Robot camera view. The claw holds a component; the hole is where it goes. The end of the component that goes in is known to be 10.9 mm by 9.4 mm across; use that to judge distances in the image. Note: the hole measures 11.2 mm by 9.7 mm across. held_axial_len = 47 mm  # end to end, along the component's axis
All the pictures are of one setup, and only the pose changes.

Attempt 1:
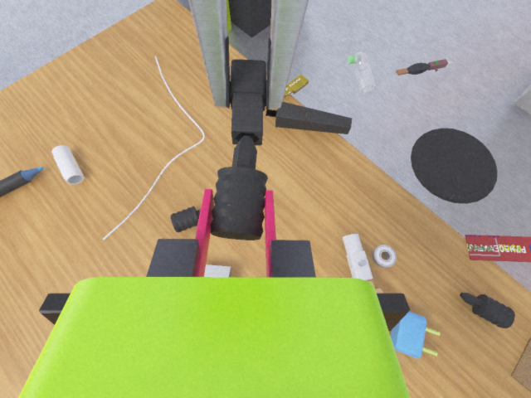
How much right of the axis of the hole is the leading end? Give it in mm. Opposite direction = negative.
0
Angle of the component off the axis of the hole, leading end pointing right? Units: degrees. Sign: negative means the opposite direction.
5
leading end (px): [247, 137]
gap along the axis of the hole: 1 mm

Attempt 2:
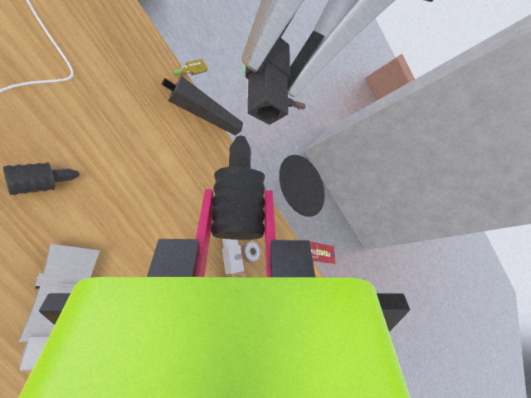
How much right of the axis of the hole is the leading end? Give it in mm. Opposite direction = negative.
-12
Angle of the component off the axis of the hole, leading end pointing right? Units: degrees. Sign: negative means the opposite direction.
0
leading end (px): [240, 137]
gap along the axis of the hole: 9 mm

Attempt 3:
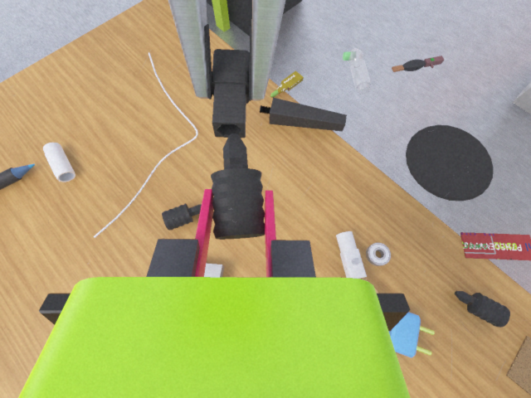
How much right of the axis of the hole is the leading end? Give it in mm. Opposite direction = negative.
2
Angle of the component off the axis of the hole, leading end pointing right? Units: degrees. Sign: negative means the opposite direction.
-5
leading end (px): [234, 135]
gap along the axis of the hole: 3 mm

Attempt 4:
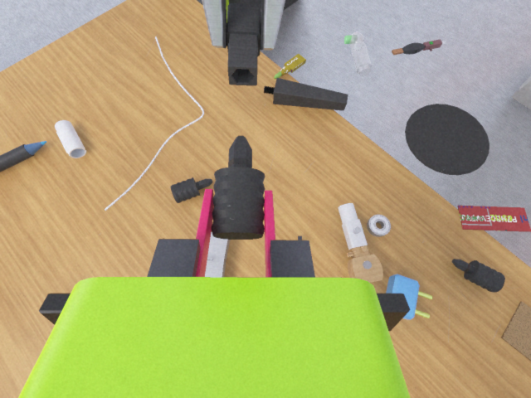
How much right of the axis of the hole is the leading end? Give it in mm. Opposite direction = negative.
0
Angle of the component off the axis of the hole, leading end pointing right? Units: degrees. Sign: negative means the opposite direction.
0
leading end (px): [240, 137]
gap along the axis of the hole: 35 mm

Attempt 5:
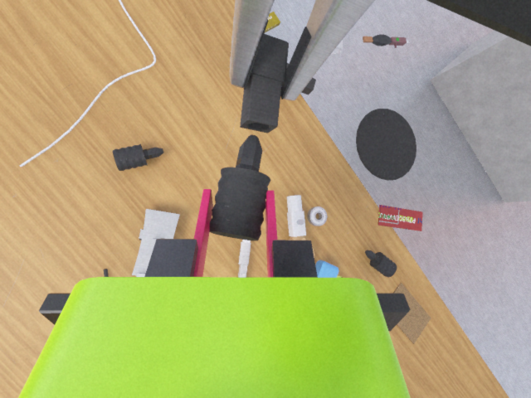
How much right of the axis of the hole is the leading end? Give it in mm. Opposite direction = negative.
-2
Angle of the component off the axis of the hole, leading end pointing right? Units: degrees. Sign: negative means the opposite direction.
5
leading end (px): [253, 136]
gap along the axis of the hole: 5 mm
